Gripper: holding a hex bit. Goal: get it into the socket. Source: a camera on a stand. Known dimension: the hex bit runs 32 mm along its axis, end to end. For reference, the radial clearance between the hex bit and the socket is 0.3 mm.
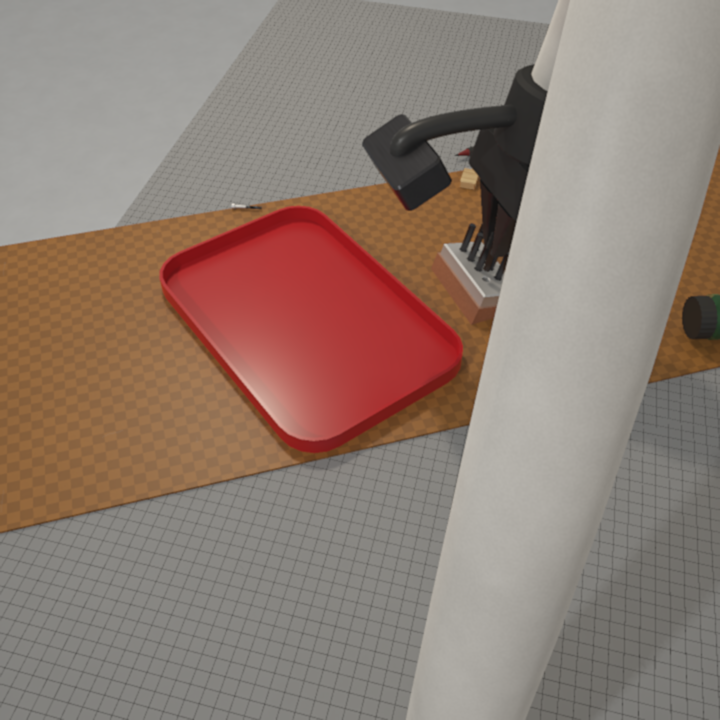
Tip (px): (486, 270)
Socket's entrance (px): (485, 279)
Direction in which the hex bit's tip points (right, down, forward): [-0.17, 0.70, 0.69]
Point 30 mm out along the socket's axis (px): (498, 248)
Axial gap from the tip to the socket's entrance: 9.5 mm
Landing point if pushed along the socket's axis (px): (482, 279)
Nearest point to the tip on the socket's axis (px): (490, 269)
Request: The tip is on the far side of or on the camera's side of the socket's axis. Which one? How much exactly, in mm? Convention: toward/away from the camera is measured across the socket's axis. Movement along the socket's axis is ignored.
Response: 2.2 mm to the camera's side
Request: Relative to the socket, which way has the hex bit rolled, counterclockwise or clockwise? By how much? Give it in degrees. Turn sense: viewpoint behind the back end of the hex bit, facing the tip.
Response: Hard to tell from this view: somewhere between 38 deg clockwise and 19 deg counterclockwise. I'd look again from closer, or from another side.
